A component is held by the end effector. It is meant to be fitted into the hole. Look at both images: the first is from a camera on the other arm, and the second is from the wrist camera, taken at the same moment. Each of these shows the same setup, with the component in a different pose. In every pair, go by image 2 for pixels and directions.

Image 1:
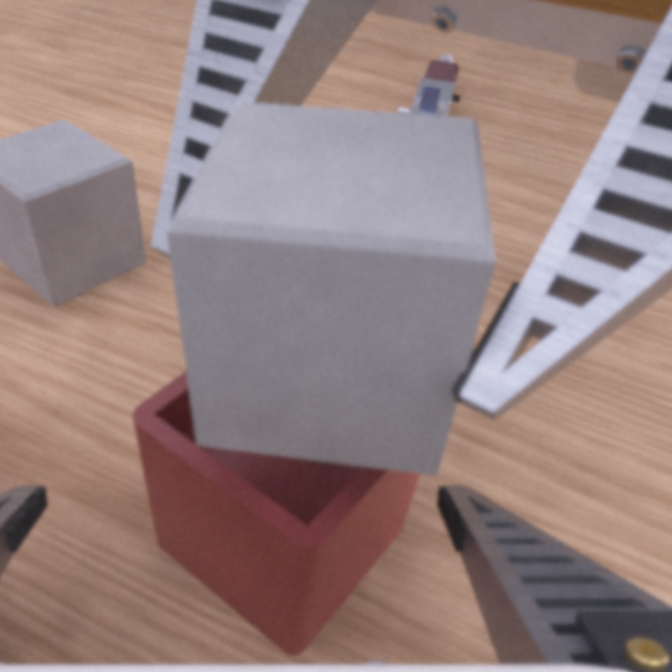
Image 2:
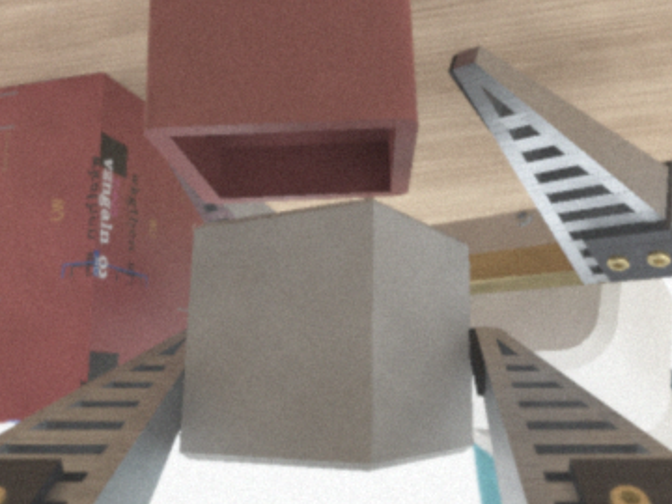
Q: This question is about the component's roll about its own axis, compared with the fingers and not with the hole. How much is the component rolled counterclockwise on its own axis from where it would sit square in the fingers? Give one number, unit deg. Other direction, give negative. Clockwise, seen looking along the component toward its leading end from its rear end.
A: 28.9

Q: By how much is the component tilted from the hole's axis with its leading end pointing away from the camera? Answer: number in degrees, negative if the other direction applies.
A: -0.3

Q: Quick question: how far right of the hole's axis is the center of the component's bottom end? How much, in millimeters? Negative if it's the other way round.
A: 7

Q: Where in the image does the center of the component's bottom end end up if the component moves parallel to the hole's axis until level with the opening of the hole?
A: (337,167)

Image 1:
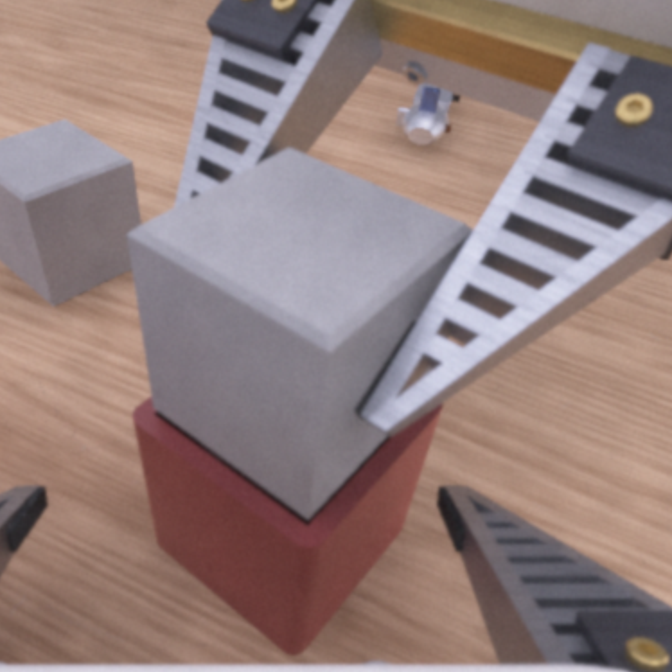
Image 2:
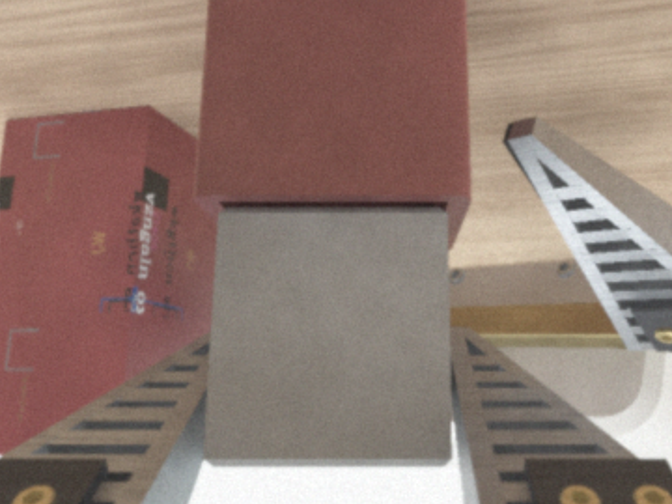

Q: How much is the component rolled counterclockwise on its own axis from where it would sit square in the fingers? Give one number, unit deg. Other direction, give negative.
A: 0.0

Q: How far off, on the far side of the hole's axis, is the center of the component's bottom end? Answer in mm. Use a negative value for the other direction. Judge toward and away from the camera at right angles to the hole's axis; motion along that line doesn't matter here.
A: 0

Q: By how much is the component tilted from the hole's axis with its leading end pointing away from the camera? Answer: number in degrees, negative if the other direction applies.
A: 0.0

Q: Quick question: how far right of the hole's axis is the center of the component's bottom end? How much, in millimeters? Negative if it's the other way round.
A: 0

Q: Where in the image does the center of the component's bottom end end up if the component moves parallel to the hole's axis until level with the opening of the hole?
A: (341,228)

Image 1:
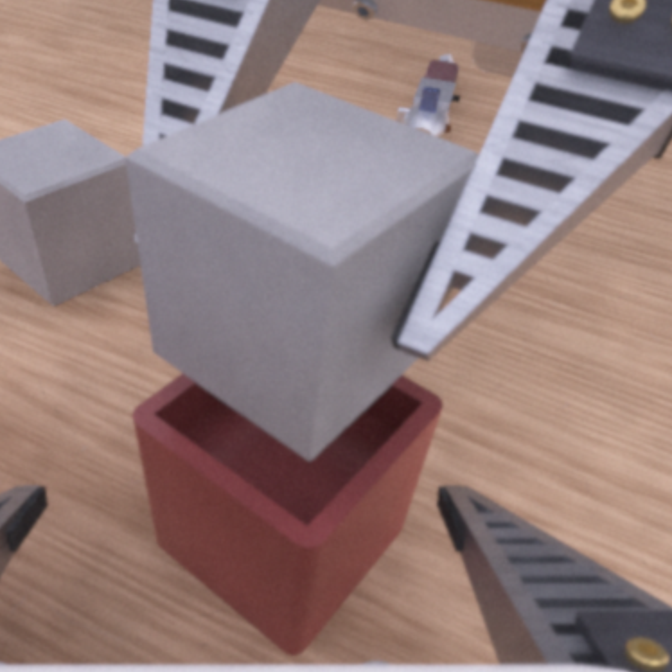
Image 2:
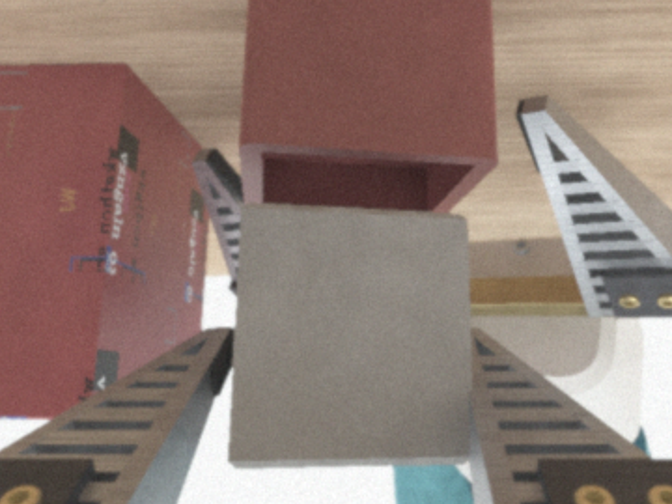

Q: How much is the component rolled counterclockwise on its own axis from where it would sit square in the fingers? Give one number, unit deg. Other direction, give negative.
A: -11.5

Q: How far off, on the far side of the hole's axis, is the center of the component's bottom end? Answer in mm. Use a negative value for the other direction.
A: -4

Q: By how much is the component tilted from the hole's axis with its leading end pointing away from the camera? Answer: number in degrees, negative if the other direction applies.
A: 0.0

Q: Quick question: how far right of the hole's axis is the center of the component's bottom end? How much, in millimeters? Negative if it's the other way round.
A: -2

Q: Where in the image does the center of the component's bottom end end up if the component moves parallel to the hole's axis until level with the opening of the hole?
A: (344,182)

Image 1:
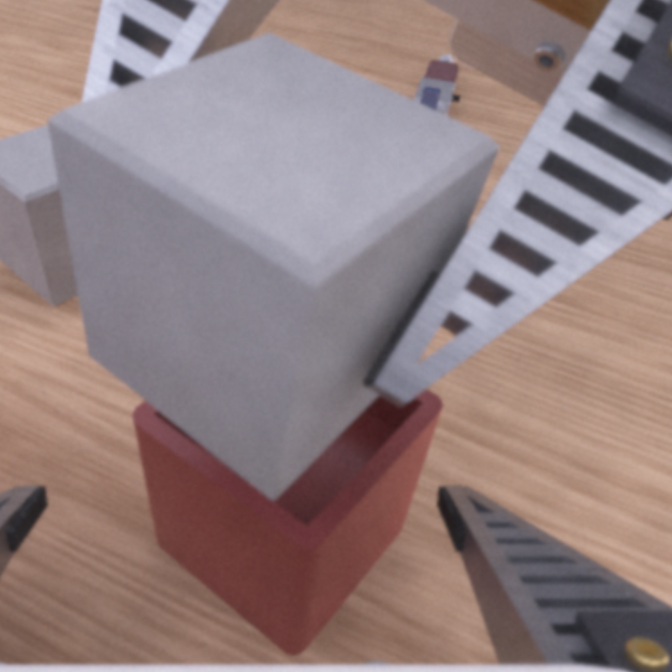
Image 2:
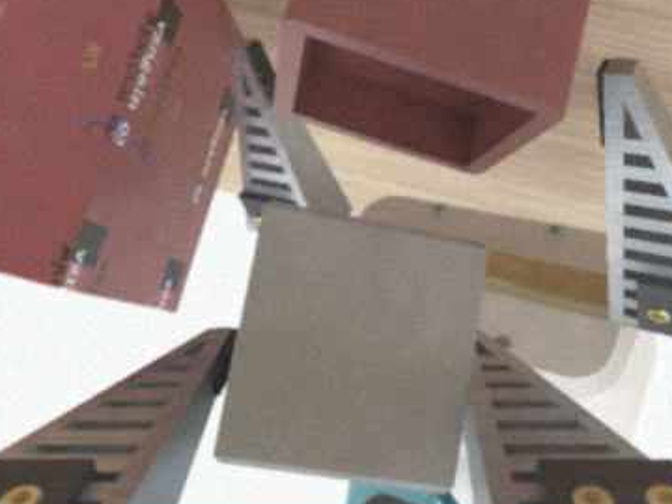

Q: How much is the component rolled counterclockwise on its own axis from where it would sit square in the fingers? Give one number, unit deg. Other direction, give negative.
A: -11.3

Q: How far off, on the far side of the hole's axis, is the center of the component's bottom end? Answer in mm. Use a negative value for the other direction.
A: 11

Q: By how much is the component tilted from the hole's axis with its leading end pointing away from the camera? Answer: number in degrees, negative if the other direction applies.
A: -0.9

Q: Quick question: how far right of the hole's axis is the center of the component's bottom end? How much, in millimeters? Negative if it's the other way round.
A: -1

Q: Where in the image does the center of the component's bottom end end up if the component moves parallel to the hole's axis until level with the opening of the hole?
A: (391,131)

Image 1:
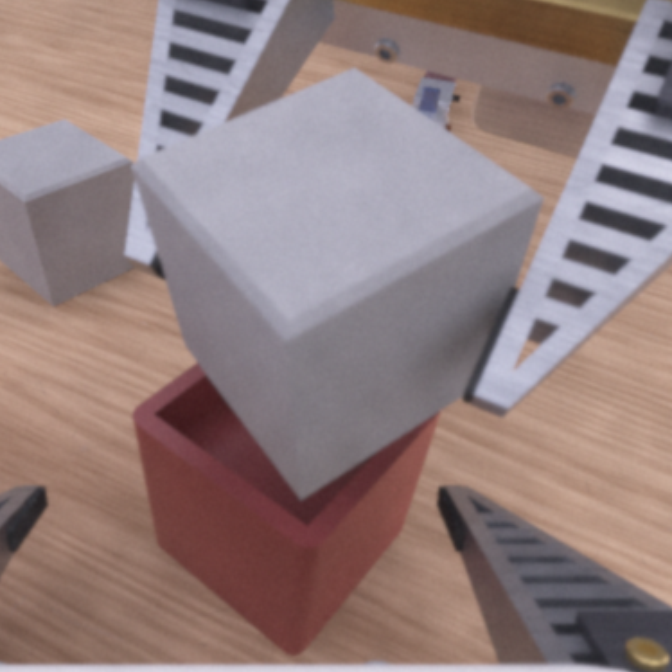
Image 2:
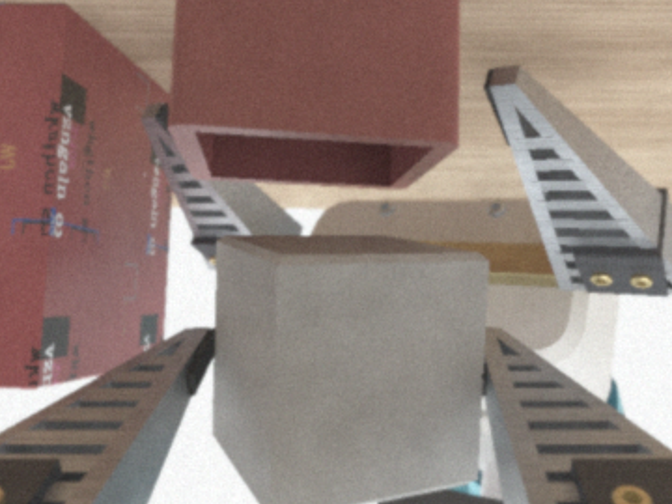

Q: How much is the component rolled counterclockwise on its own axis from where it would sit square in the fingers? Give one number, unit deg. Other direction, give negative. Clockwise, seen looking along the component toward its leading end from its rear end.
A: -28.0

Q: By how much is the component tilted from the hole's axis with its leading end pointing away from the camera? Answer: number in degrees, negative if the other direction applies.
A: -10.4

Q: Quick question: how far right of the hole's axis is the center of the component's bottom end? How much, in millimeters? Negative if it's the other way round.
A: 6

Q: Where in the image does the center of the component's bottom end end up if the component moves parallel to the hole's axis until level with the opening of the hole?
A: (346,164)

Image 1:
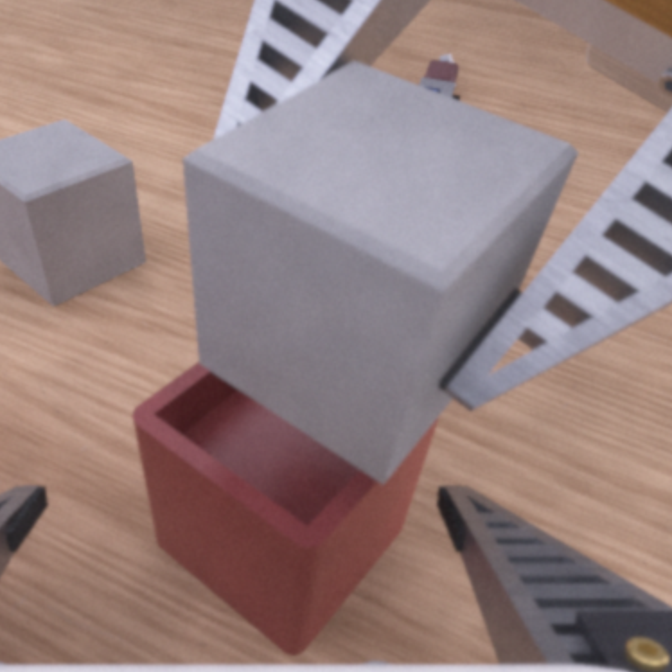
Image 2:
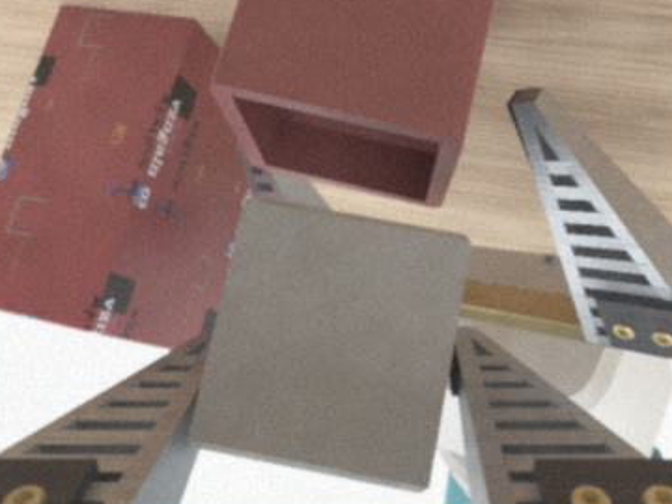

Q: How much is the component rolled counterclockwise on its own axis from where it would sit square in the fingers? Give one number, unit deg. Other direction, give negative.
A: 0.5

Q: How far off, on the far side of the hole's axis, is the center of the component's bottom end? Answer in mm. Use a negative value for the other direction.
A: -5

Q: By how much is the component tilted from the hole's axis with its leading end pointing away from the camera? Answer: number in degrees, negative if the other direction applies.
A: -2.4

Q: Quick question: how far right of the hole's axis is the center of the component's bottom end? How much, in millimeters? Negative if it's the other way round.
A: 8

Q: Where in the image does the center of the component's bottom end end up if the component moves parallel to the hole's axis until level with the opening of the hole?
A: (383,158)
